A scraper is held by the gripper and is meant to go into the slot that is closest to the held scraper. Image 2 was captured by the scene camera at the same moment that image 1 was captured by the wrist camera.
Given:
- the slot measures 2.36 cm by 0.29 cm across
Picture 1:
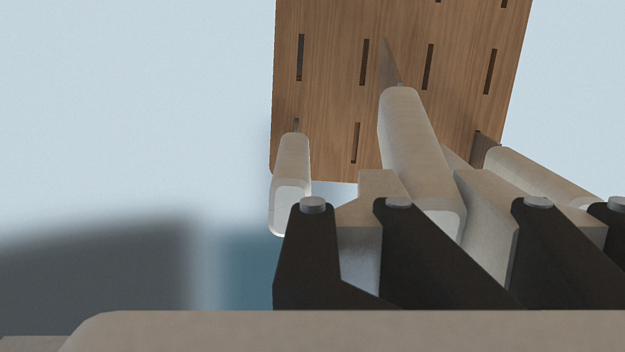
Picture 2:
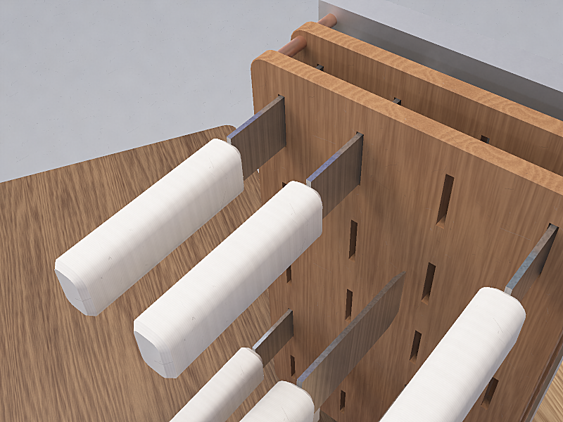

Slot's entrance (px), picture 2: [428, 284]
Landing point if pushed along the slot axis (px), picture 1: [379, 55]
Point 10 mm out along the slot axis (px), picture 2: [413, 302]
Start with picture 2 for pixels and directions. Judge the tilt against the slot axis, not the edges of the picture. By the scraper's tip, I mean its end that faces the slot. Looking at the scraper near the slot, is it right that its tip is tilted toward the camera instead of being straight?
No
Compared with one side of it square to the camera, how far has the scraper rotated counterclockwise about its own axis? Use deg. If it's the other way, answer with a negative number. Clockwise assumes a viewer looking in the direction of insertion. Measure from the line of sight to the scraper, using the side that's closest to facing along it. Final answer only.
23.3
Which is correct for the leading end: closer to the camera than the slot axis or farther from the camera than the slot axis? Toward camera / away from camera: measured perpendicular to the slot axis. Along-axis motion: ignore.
Farther
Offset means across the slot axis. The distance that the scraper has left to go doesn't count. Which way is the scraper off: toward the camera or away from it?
Away from the camera, 6.1 mm.
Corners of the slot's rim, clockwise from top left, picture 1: [364, 38], [369, 39], [364, 85], [359, 85]
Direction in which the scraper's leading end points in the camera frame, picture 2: [0.58, -0.42, 0.70]
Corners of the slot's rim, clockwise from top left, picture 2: [428, 262], [435, 266], [427, 305], [421, 301]
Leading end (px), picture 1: [381, 56]
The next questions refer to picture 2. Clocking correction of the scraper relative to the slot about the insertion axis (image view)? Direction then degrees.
CW 4.3 deg
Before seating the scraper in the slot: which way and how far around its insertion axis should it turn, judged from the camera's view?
clockwise 4.3°
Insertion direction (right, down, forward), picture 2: [0.63, -0.58, 0.51]
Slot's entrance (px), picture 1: [364, 62]
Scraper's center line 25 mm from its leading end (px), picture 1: [385, 72]
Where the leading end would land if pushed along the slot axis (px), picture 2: [409, 281]
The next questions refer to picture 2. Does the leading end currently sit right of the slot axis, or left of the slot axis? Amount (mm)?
5.7 mm left
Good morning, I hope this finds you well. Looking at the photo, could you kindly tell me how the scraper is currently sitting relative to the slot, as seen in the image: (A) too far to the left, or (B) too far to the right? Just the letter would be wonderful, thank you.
A
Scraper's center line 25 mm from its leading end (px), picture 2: [368, 328]
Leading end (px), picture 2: [401, 291]
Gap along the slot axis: 6.0 mm
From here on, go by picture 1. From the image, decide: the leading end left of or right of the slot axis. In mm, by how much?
7.5 mm right
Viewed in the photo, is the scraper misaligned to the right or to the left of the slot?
Right
